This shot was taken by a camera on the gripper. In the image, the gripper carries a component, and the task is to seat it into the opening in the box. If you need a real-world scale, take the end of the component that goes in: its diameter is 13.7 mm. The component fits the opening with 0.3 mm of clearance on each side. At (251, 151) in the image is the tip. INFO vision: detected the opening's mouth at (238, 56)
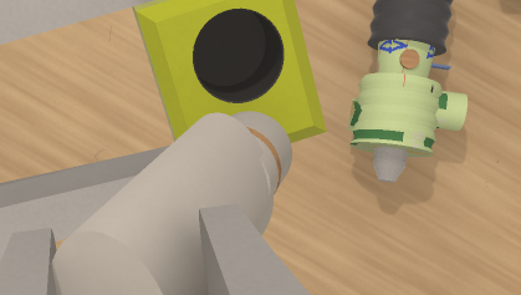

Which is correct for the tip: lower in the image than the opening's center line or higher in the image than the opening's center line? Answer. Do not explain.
Lower
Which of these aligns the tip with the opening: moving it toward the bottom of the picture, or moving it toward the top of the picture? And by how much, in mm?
14.9 mm up
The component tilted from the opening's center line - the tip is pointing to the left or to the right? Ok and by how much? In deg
21.6° right
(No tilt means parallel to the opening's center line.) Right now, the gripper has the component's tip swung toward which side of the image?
Right
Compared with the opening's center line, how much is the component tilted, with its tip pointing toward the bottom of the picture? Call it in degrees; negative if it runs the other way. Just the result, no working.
-2.6
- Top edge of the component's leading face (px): (251, 112)
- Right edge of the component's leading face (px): (290, 154)
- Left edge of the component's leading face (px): (213, 148)
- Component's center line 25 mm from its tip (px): (213, 199)
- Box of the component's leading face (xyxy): [213, 112, 290, 189]
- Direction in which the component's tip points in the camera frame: [0.25, -0.40, 0.88]
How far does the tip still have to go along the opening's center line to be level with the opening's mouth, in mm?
Unclear when looking along the axis: about 0 to 6 mm. A look from the side would help.
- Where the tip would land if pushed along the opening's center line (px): (249, 148)
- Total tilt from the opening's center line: 21.8°
